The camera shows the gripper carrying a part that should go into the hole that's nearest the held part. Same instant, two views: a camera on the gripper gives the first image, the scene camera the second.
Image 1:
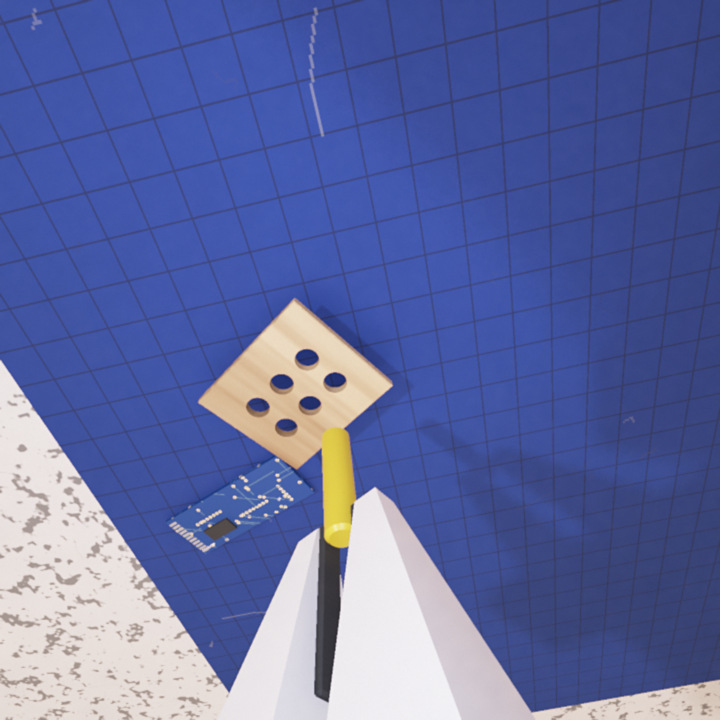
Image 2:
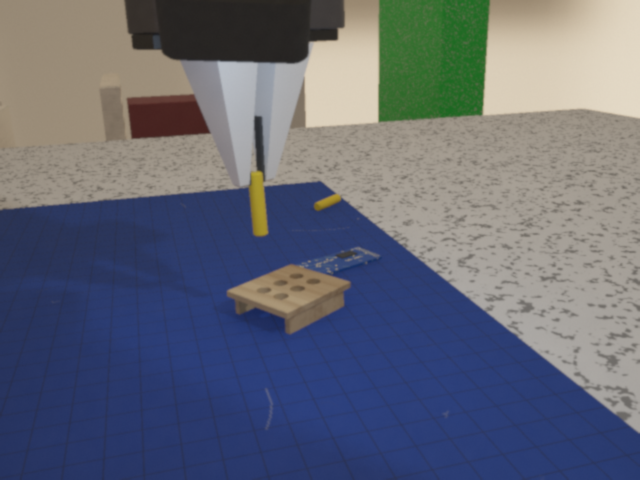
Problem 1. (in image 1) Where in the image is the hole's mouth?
(335, 382)

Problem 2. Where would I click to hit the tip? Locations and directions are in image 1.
(335, 436)

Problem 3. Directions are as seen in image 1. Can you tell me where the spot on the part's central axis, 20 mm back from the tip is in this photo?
(339, 492)

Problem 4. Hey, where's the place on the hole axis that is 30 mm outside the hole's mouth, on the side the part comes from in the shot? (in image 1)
(335, 437)

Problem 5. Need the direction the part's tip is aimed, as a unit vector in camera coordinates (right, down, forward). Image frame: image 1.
[-0.09, -0.50, 0.86]

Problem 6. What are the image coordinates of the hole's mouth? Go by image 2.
(263, 290)

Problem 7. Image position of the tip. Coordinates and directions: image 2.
(260, 235)

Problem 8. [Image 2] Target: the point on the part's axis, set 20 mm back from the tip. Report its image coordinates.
(257, 196)

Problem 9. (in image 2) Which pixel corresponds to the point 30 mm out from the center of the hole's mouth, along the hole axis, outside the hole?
(260, 236)

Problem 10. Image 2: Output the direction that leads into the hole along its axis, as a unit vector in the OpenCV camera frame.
[0.02, 0.95, 0.32]

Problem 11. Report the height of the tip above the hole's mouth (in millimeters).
31 mm

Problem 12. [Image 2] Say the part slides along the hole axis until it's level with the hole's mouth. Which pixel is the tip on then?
(263, 291)

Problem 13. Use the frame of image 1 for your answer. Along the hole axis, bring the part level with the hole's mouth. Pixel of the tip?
(335, 379)

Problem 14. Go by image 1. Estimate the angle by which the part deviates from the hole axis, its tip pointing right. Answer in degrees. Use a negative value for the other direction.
-2.4

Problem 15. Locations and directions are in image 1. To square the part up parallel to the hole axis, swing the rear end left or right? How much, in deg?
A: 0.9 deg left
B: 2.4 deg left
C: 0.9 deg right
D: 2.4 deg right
B

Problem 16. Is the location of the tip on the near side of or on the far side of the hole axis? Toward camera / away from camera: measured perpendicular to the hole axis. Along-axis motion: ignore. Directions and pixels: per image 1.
near side

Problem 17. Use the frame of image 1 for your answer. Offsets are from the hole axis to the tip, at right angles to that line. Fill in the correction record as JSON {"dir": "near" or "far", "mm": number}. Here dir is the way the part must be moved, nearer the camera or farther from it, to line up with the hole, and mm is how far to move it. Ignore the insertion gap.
{"dir": "far", "mm": 1}

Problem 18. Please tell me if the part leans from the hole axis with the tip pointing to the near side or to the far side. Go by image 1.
near side

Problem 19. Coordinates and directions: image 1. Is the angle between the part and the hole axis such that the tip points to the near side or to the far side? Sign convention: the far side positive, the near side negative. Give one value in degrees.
-3.0
